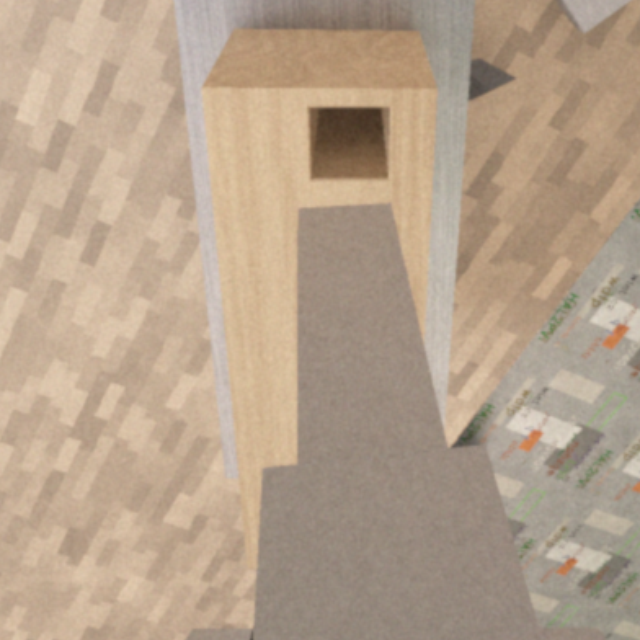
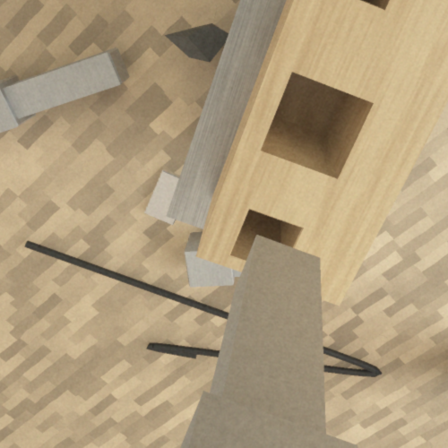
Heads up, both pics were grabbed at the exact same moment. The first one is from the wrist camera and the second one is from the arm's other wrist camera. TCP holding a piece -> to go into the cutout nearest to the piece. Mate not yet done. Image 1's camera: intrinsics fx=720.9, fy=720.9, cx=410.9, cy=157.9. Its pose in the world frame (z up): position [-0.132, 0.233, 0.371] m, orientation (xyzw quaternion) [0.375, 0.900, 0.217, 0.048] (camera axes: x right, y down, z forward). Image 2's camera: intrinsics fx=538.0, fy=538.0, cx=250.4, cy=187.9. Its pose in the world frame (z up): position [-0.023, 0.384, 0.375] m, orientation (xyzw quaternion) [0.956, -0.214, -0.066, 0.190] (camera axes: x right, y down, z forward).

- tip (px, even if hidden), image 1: (345, 242)
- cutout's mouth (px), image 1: (350, 144)
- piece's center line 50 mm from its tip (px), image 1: (361, 389)
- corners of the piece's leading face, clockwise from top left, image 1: (303, 209), (385, 204), (385, 272), (307, 278)
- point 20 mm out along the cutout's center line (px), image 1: (350, 176)
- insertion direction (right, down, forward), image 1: [-0.08, -0.43, 0.90]
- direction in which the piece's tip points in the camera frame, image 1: [-0.14, -0.43, 0.89]
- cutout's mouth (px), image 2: (265, 242)
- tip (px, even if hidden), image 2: (276, 271)
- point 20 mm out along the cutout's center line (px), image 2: (264, 268)
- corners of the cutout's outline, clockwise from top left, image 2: (249, 209), (302, 228), (281, 273), (229, 255)
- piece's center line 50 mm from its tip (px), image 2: (265, 373)
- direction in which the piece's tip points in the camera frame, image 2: [0.10, -0.36, 0.93]
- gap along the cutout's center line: 36.2 mm
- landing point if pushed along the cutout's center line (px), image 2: (276, 222)
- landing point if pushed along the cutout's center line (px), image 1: (346, 175)
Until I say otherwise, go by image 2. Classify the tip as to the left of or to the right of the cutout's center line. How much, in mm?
right, 4.4 mm
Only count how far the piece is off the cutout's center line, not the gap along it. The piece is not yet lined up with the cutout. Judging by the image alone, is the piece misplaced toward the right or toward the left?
Toward the right
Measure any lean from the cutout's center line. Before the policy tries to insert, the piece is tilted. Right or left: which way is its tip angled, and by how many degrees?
Right, 3 degrees
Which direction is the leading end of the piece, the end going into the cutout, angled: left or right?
right
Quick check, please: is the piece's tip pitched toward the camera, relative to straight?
No
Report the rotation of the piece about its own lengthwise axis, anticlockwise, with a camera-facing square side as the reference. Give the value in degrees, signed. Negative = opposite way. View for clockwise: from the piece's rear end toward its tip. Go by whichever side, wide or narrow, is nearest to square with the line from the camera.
-15
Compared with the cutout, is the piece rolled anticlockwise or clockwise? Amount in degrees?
anticlockwise, 1°
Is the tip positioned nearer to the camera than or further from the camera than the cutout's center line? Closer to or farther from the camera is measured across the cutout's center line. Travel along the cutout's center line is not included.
nearer
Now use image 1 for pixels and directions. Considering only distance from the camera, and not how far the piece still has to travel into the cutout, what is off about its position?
It is too far from the camera
